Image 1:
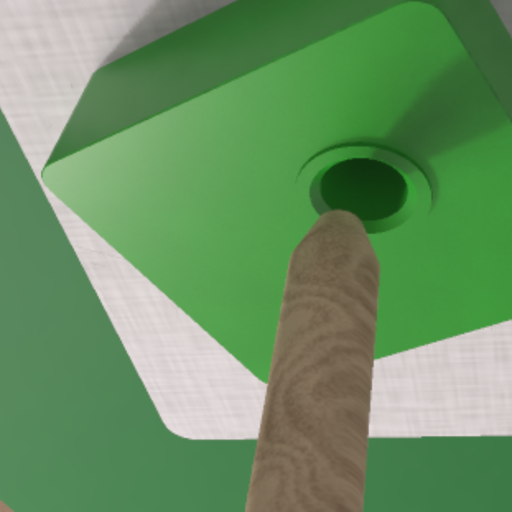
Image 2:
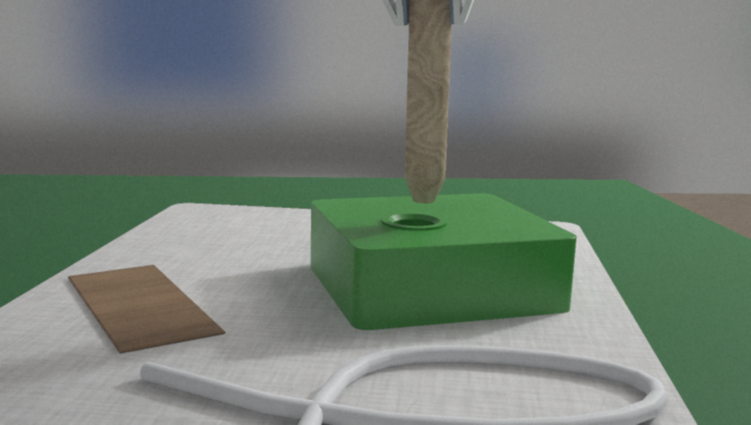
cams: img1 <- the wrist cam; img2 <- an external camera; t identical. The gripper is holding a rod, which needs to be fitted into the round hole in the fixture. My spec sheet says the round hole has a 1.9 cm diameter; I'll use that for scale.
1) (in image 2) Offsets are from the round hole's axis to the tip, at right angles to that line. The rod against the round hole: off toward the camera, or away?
toward the camera
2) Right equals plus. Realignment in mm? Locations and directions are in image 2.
-4.0 mm
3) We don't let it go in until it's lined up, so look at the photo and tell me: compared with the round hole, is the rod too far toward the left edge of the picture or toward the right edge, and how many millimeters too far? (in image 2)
Toward the right edge, 4.0 mm
